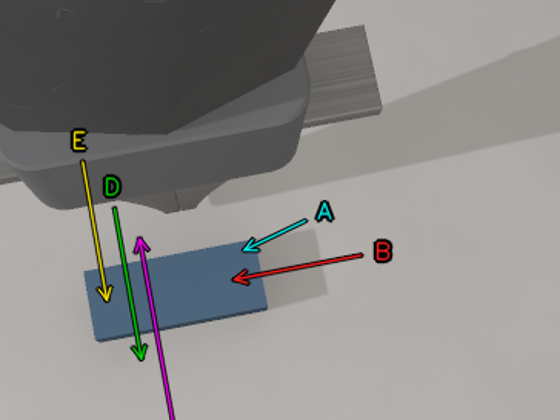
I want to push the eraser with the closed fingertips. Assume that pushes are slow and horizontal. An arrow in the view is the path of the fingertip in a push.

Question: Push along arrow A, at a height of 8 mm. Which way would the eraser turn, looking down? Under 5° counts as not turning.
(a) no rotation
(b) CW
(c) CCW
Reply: a
